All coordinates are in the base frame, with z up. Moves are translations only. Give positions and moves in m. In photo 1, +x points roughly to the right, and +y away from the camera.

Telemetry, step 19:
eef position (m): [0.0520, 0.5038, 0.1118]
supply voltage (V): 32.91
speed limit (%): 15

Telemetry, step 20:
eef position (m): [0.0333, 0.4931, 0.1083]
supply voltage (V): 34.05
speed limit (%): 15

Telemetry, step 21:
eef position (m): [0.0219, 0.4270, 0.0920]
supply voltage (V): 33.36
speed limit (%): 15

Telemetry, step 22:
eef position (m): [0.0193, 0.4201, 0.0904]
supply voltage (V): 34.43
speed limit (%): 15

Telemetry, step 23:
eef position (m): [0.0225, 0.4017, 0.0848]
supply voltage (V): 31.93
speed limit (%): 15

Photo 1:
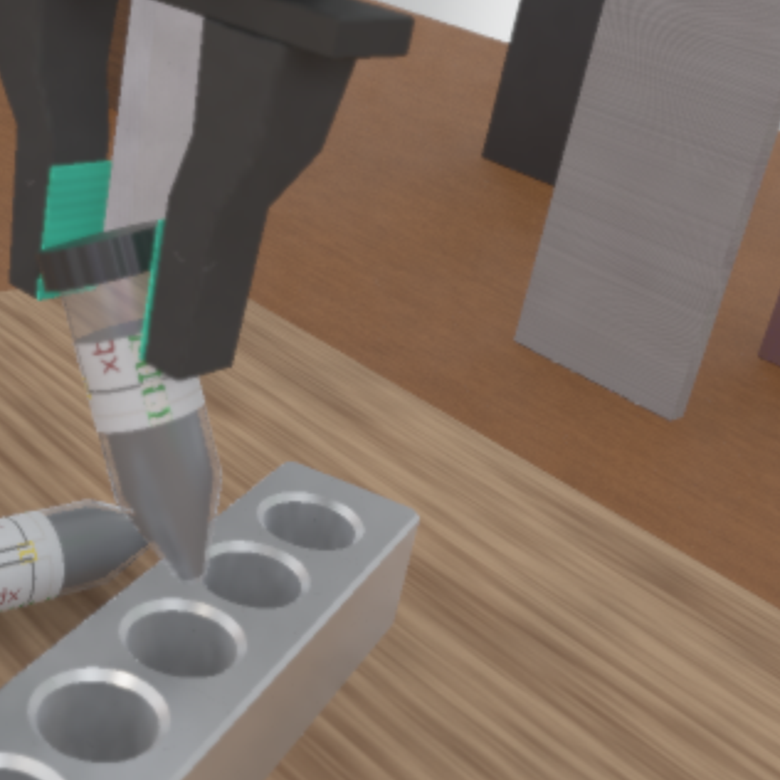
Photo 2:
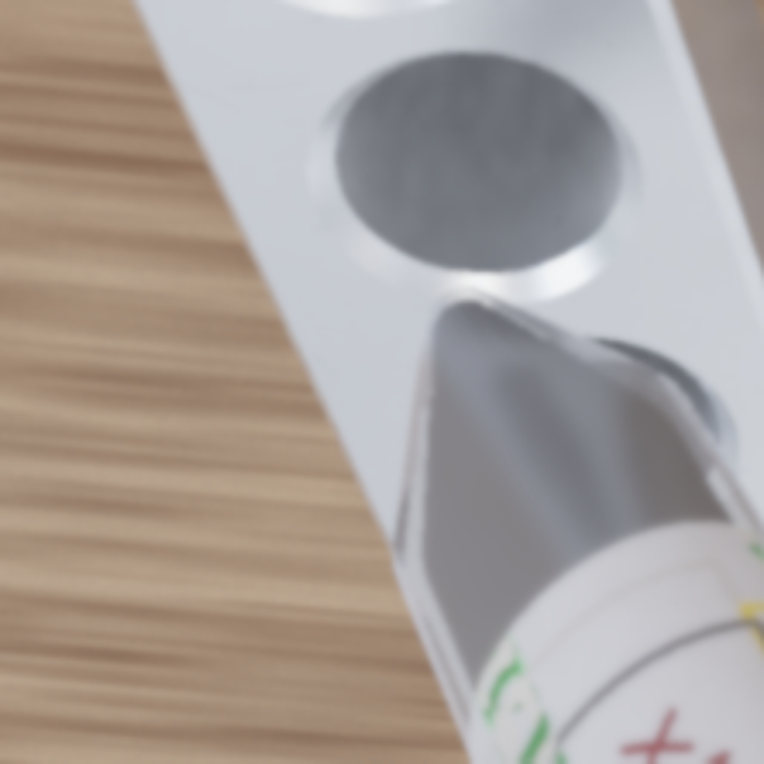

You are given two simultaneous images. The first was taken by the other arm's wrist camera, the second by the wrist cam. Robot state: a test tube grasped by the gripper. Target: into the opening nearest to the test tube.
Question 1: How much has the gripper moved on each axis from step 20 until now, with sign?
[-0.0108, -0.0914, -0.0235]
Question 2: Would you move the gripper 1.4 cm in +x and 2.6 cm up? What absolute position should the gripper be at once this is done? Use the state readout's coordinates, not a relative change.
[0.0365, 0.4017, 0.1108]
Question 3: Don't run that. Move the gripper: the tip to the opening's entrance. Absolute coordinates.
[0.0225, 0.4013, 0.0723]
